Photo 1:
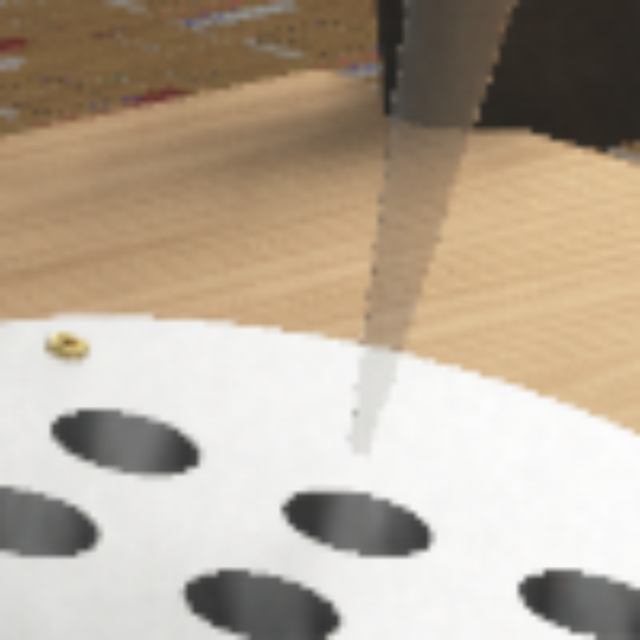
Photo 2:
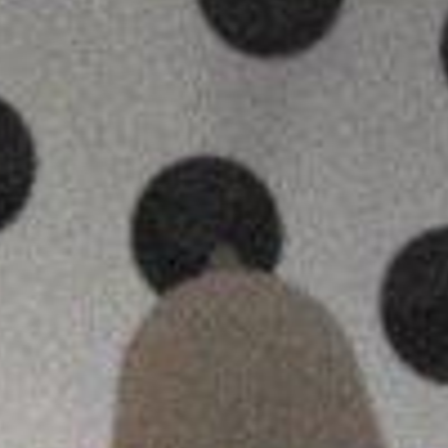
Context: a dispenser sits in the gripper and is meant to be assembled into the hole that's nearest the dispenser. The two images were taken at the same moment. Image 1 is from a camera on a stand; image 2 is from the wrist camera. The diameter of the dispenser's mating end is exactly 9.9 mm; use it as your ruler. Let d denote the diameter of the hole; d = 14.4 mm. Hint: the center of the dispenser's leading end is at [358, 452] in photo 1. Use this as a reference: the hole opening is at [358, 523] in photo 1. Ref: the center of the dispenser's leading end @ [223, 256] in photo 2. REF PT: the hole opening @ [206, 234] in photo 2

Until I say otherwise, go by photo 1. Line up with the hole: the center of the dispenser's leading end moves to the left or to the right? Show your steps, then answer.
Tip at [358, 452], hole at [358, 523]
Gap along the axis ≈ 6.5 mm
Pushed straight in, it lands at [344, 515]
Its miss has a component of 14.8 px to the left
Scale that way ≈ 10.79 px/mm
Offset = 14.8 / 10.79 = 1.4 mm
Final answer: right

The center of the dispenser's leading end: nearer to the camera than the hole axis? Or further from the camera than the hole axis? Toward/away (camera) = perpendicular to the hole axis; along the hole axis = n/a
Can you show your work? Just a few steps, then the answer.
Tip at [358, 452], hole at [358, 523]
Gap along the axis ≈ 6.5 mm
Pushed straight in, it lands at [344, 515]
Its miss has a component of 5.0 px further from the camera
Scale that way ≈ 4.32 px/mm
Offset = 5.0 / 4.32 = 1.2 mm
Final answer: further

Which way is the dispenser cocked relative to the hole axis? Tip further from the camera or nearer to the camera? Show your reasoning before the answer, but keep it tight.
Tip at [358, 452]
30 mm back along its center line: [427, 146]
If it were straight, that would be at [424, 153]
The difference has a component of 8.0 px further from the camera
At about 3.74 px/mm, that's 8.0 / 3.74 = 2.1 mm
Its rear end leans asin(2.1 / 30) = 4° that way, so its tip points nearer to the camera
Final answer: nearer
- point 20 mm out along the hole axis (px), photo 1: [401, 327]
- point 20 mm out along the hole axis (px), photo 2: [210, 263]
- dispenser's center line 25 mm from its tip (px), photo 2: [230, 321]
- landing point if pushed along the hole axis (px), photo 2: [221, 247]
